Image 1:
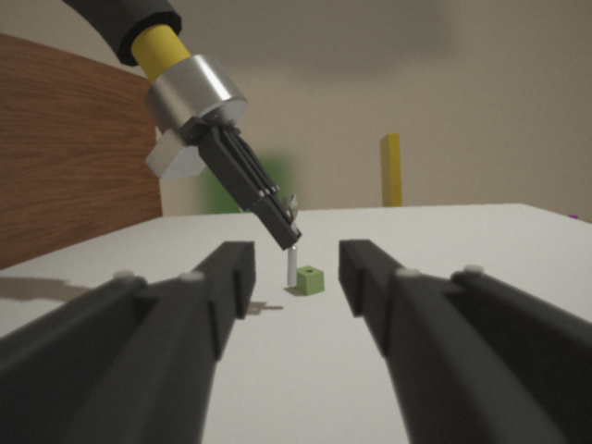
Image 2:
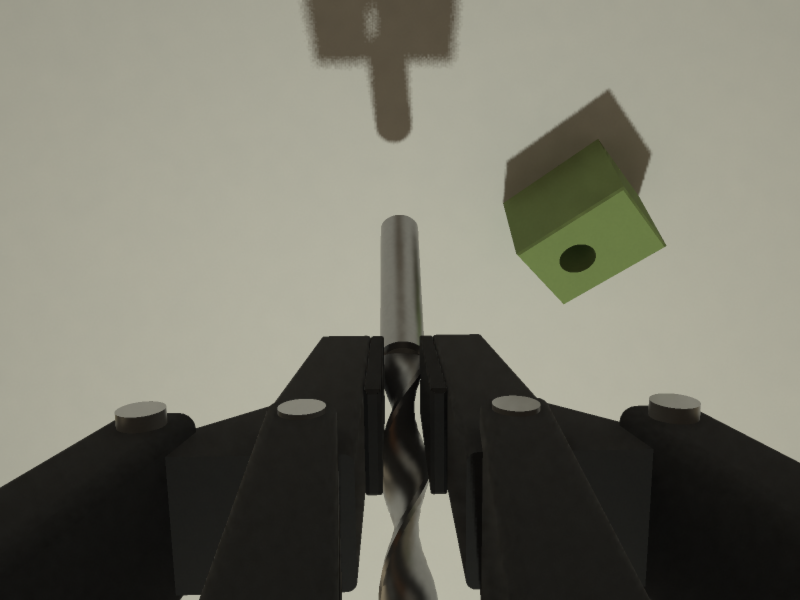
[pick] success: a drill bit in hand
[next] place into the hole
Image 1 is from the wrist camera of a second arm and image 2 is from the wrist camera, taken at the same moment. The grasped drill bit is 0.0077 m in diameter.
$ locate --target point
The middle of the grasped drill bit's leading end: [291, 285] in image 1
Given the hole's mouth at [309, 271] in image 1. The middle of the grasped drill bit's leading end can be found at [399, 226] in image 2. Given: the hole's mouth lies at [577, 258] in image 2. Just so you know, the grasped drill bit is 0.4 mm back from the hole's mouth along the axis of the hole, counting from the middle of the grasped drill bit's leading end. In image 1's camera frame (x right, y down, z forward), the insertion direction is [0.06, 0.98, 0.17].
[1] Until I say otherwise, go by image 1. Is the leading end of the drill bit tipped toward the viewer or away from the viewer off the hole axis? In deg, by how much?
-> 1° away
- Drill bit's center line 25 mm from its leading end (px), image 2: [401, 317]

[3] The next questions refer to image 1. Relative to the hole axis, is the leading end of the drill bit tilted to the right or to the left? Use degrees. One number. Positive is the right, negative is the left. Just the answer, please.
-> -5

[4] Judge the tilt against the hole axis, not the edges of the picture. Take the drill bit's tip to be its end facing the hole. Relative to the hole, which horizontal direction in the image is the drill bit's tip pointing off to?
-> Left

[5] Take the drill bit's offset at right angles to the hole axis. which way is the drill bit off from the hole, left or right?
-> left

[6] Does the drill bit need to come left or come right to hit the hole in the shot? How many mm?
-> Right, 16.4 mm
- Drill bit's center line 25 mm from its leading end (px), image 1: [292, 257]
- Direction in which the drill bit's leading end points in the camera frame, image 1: [-0.02, 0.98, 0.19]

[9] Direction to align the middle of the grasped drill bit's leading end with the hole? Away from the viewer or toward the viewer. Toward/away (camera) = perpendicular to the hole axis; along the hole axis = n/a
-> Away

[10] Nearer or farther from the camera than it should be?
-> nearer
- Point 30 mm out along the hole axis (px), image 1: [307, 240]
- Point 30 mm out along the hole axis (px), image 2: [615, 360]
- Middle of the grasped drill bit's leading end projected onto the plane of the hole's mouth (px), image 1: [291, 286]
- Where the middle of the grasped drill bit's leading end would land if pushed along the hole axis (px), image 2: [399, 225]
